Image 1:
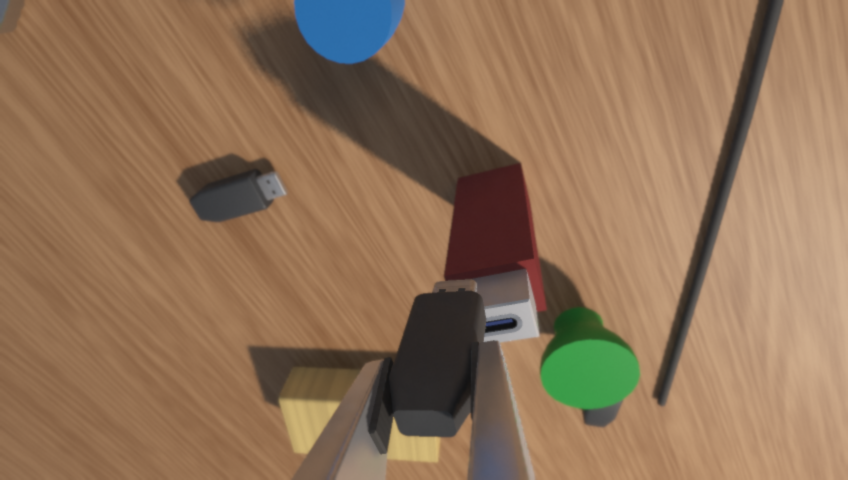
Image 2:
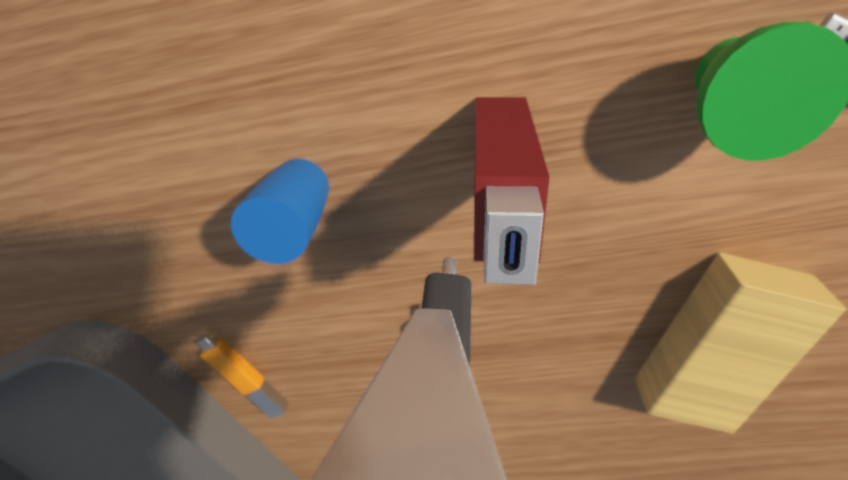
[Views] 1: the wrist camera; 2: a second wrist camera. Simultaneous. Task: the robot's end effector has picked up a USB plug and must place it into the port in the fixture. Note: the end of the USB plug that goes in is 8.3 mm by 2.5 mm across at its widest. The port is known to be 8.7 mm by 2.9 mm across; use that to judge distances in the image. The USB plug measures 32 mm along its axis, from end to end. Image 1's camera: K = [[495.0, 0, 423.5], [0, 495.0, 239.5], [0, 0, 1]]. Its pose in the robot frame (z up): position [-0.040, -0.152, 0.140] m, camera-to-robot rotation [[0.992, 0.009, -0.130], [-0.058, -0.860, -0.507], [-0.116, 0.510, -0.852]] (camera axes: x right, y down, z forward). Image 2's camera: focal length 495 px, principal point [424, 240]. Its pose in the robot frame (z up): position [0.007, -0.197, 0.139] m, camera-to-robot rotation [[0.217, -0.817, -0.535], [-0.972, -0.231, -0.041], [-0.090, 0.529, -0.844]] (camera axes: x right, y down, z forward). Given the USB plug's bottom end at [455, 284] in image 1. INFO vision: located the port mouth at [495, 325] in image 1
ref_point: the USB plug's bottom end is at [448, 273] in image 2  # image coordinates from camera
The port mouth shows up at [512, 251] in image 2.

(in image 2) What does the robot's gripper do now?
Swing the USB plug's tail end 4 degrees closer to the camera, pivoting on its tip. Twist it 6 degrees counterclockwise, as seen from its tail end. Shift the USB plug 11.8 mm right and 4.6 mm closer to the camera. Then push it straight in.
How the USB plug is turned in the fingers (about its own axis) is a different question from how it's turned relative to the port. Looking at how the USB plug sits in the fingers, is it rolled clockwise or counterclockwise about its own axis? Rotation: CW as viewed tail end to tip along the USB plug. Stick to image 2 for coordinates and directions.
clockwise
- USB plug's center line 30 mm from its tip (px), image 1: [427, 413]
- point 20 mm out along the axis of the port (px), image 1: [496, 405]
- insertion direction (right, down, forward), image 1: [0.12, -0.51, 0.85]
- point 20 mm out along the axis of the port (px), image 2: [521, 325]
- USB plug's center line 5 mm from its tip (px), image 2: [446, 291]
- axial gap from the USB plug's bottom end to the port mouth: 0.4 mm
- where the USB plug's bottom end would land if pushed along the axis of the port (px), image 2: [448, 271]
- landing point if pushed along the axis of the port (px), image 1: [455, 283]
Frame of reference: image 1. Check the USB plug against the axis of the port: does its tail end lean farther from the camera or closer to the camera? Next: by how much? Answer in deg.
farther, 1 degree
